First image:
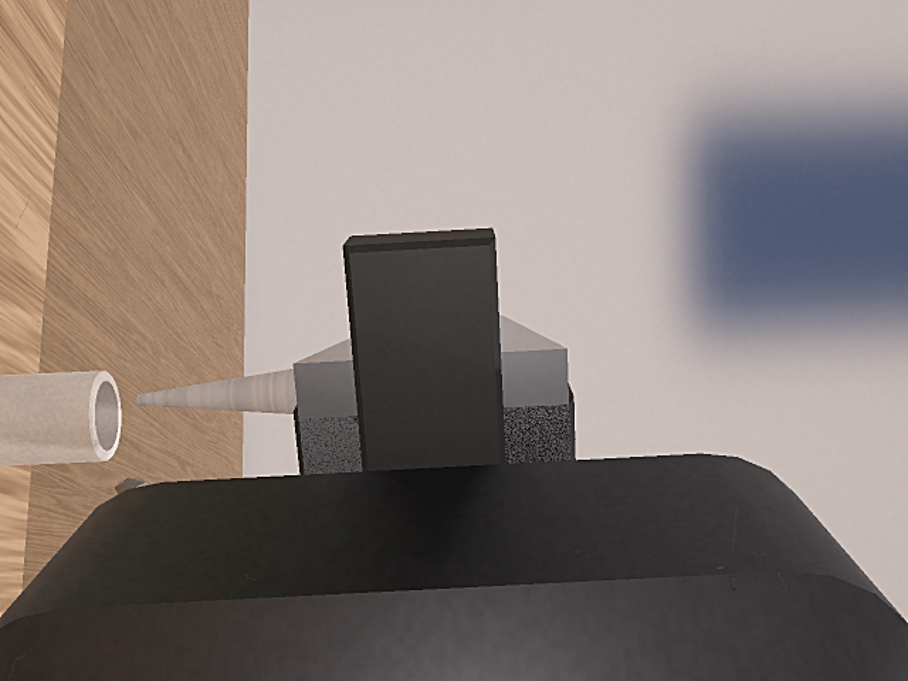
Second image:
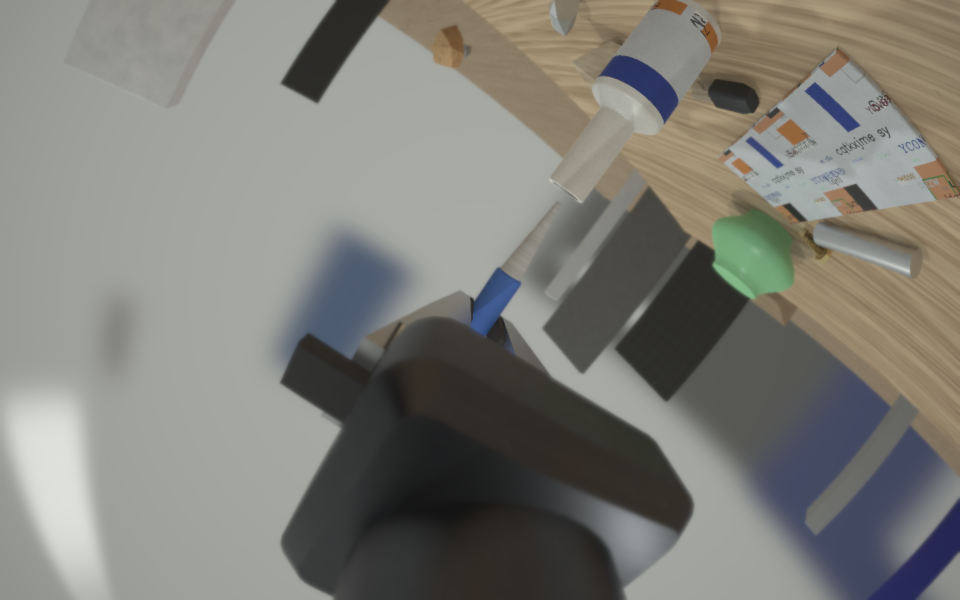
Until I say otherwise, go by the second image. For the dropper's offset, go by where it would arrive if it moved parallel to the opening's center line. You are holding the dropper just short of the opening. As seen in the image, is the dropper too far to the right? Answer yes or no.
Yes

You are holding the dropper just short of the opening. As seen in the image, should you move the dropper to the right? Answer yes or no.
No

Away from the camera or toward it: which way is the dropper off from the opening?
away

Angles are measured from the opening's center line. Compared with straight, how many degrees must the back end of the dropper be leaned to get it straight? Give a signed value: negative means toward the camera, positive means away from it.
+2.5°

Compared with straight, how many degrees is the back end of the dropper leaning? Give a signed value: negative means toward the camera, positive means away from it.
-2.5°

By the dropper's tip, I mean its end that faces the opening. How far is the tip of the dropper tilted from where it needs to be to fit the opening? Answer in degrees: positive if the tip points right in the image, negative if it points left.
-2.0°

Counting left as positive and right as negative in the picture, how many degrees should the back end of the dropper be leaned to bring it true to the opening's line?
2.0°
